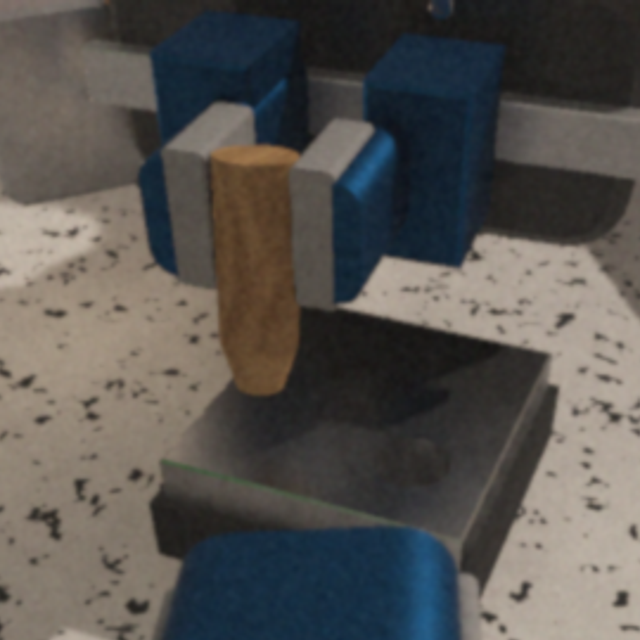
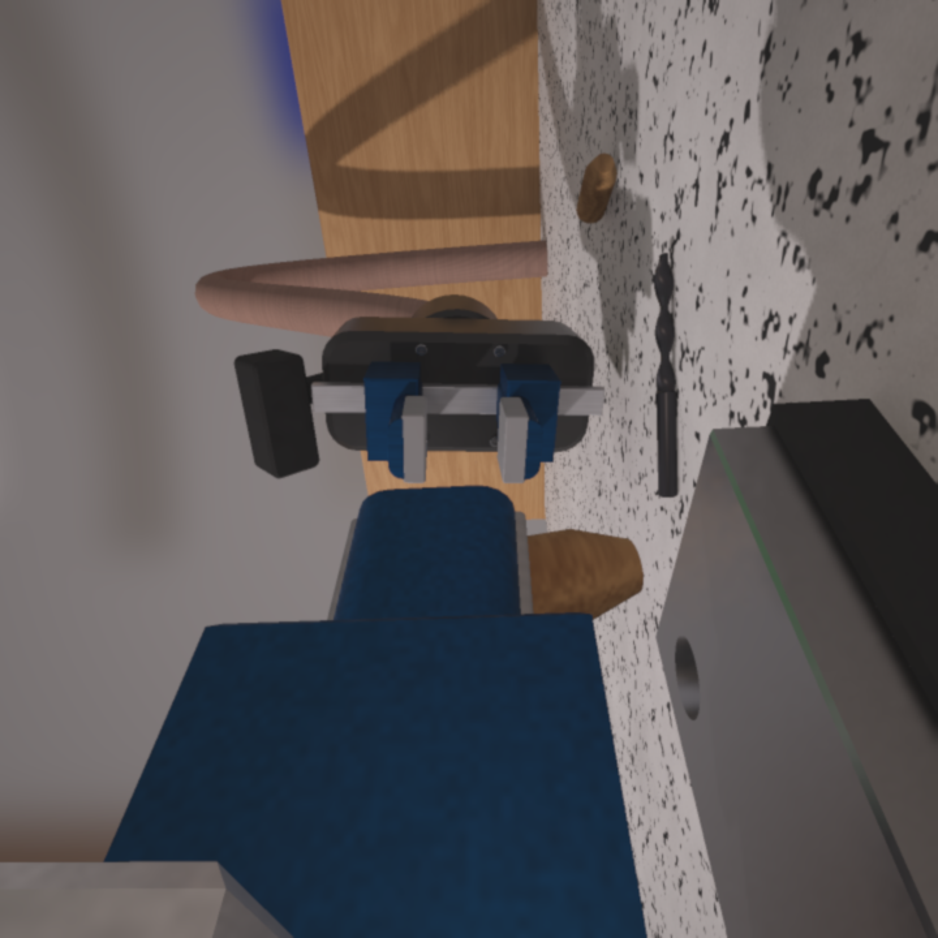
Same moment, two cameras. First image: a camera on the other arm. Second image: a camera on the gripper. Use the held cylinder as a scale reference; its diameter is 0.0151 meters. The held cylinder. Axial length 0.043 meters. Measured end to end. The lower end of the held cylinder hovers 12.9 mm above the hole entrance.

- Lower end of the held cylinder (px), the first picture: [260, 385]
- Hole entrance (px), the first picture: [412, 462]
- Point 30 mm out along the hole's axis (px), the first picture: [418, 330]
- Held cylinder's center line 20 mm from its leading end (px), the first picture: [258, 284]
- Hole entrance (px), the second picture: [686, 676]
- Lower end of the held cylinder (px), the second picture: [632, 565]
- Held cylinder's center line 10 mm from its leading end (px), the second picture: [572, 575]
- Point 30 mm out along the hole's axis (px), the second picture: [530, 680]
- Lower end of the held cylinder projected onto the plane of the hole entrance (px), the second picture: [713, 562]
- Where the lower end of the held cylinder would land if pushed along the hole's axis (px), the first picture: [264, 438]
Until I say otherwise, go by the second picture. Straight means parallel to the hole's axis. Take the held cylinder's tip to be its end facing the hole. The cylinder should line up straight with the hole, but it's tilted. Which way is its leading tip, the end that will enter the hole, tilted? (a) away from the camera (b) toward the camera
a
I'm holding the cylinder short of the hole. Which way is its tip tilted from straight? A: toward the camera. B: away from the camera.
B
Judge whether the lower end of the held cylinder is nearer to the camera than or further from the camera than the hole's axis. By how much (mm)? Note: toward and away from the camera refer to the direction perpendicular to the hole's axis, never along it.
24.0 mm nearer
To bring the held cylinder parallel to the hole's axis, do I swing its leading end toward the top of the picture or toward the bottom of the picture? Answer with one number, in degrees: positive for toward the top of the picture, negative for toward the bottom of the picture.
-8.2
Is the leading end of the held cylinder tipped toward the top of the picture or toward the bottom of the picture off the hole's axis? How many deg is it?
8.2° up
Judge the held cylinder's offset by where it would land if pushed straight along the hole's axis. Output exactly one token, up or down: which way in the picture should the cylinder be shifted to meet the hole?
down
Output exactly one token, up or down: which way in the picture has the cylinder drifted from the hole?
up
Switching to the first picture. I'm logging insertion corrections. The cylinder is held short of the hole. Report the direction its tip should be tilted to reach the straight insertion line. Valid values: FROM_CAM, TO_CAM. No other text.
FROM_CAM
